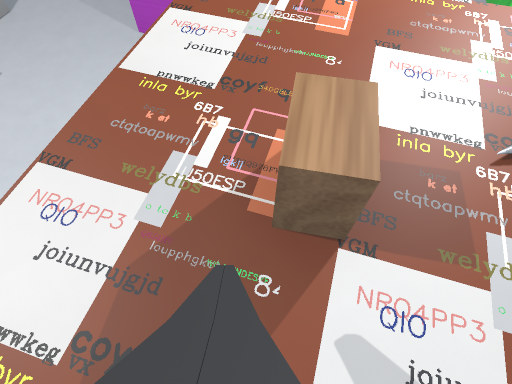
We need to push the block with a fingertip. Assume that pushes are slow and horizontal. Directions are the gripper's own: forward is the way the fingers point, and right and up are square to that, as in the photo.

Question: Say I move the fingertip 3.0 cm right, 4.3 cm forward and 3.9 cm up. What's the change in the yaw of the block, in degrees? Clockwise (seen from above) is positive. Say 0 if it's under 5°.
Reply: 9
